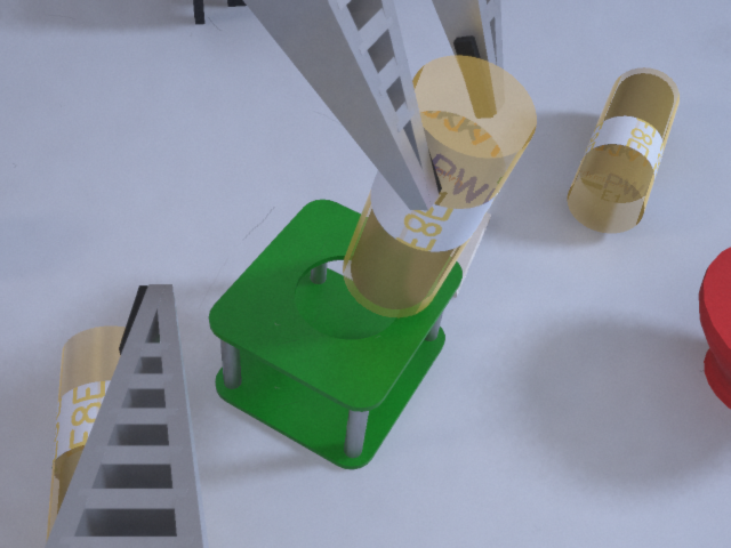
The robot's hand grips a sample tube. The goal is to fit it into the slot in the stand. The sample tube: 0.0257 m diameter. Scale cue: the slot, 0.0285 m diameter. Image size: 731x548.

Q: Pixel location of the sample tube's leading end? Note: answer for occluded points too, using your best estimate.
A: (389, 275)
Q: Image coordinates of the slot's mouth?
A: (348, 295)
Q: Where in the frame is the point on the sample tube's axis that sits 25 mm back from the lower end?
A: (415, 224)
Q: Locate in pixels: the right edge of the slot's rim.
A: (401, 303)
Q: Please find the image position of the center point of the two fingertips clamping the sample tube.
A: (460, 152)
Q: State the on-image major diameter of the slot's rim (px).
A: 107 px
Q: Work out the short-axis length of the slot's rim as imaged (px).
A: 83 px
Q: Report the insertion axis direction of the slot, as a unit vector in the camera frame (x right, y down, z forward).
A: [-0.08, 0.64, 0.76]
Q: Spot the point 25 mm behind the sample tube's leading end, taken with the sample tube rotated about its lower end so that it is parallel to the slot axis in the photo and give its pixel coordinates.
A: (401, 209)
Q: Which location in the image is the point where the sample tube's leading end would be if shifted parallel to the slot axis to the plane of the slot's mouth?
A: (387, 289)
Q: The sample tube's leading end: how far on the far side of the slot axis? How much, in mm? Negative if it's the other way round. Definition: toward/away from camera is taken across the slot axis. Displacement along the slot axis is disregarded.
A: +3.9
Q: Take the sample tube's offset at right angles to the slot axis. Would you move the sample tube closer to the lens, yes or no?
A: Yes
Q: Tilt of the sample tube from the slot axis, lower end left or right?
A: Left
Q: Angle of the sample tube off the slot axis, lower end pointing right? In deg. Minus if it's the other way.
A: -9
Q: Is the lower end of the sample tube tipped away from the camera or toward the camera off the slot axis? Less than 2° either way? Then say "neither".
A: Away
